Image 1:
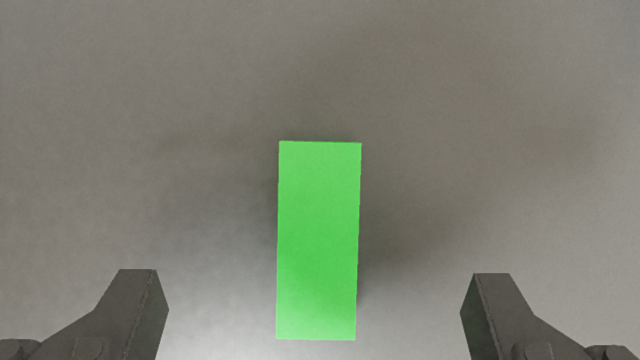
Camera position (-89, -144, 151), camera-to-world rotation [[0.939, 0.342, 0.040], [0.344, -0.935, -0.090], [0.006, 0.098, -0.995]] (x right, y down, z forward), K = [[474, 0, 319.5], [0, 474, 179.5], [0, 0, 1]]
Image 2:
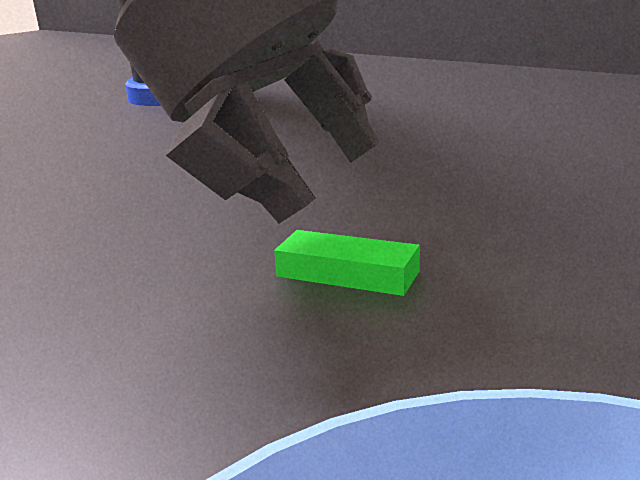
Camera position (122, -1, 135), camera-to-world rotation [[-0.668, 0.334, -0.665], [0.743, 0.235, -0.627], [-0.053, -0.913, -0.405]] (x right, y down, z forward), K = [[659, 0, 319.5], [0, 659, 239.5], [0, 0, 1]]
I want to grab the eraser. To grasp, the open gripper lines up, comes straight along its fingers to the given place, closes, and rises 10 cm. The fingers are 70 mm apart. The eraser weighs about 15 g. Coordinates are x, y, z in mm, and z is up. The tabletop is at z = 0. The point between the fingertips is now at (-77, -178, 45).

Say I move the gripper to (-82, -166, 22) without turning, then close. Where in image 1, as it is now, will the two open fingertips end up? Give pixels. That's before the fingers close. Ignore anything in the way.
(189, 216) and (443, 219)

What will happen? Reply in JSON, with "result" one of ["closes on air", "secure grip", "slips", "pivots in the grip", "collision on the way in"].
{"result": "closes on air"}
